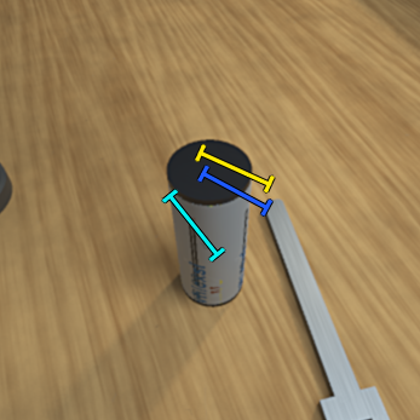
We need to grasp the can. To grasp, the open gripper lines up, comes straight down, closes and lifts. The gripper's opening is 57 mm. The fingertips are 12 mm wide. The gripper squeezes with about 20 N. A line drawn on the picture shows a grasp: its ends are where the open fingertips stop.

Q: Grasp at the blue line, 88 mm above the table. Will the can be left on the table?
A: Yes.
